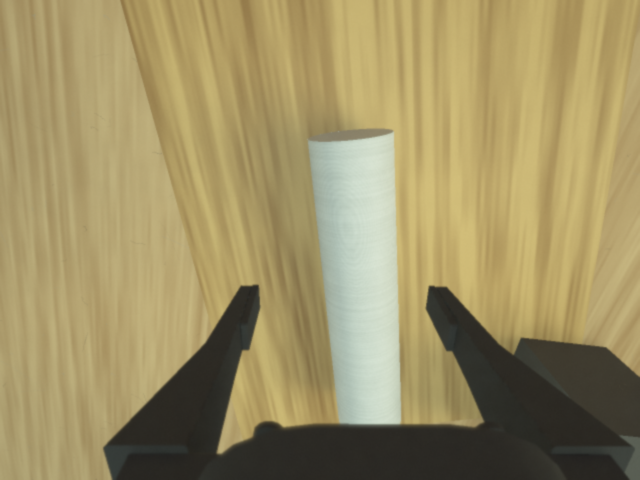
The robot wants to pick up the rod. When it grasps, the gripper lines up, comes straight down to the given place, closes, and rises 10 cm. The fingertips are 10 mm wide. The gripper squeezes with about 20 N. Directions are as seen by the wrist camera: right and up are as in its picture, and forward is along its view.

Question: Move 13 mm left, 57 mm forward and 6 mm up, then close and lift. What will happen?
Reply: A finger hits the rod on the way in.
